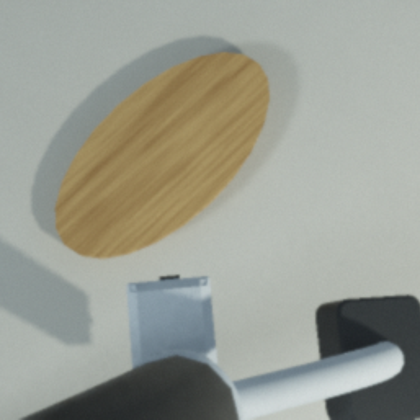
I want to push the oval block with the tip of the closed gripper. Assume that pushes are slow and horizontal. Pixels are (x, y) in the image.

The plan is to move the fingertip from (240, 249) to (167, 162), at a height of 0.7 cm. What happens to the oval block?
It slides along with almost no turn.
